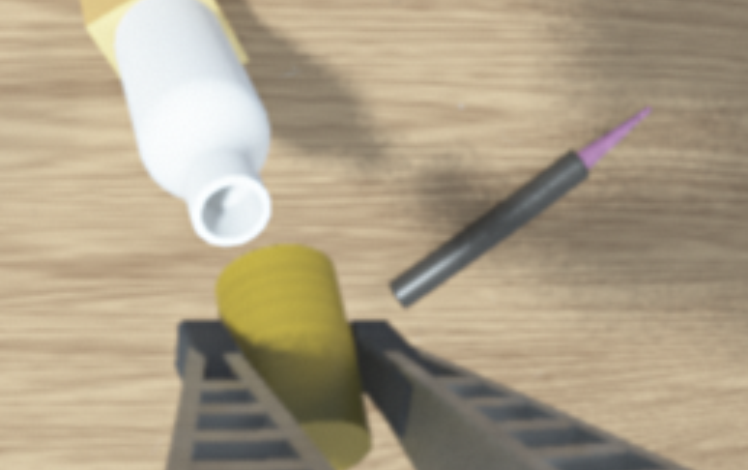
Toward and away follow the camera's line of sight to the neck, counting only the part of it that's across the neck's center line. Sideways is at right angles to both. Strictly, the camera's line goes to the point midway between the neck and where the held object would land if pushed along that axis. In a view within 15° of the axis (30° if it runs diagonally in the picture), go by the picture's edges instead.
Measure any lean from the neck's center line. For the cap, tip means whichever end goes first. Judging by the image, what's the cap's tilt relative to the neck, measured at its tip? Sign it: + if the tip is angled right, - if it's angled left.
7°
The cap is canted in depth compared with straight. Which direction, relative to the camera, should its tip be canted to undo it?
Away from the camera
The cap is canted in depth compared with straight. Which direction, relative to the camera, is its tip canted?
Toward the camera
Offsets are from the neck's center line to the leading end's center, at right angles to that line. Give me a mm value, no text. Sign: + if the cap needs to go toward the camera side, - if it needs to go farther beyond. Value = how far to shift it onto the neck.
-7.1
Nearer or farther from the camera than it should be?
nearer
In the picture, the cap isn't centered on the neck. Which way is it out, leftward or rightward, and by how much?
Rightward, 3.0 mm
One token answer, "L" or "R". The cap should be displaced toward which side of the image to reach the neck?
L
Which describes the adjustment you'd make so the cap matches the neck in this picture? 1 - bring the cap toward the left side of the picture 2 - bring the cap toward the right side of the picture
1
